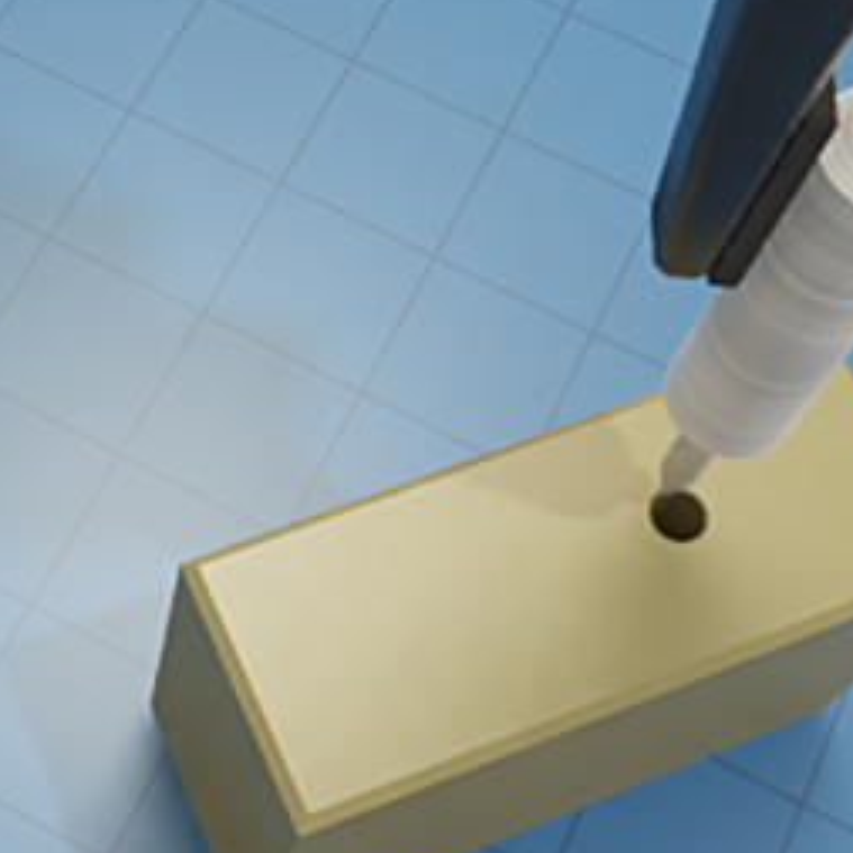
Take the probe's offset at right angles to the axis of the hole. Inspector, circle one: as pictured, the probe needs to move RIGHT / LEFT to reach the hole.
Right
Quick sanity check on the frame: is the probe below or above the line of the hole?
Above
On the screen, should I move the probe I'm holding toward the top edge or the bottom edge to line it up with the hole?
bottom
